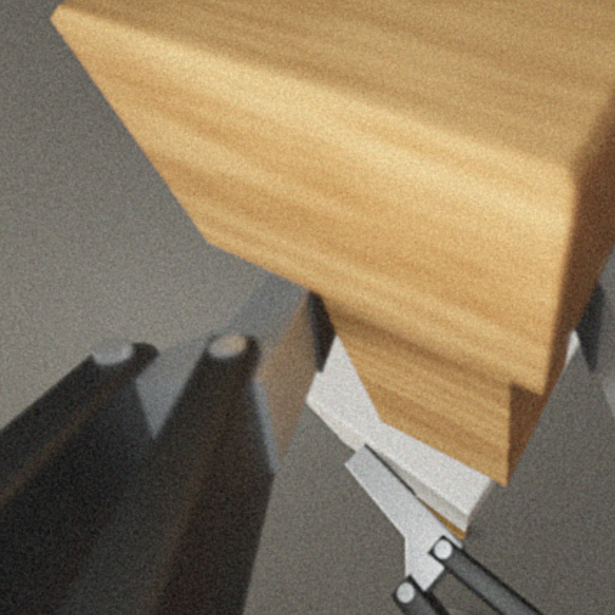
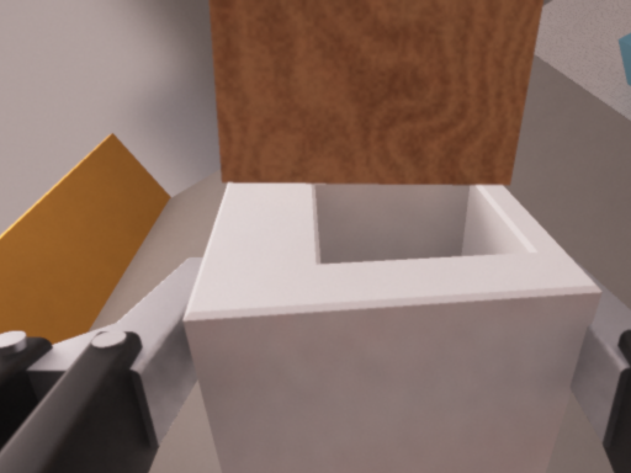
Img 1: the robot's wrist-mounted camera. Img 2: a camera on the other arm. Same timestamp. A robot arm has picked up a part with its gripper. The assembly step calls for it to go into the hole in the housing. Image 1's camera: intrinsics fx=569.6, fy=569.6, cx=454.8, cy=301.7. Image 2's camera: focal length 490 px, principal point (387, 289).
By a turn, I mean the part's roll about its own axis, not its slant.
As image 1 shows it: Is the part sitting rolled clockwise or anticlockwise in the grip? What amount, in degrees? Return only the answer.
clockwise, 29°
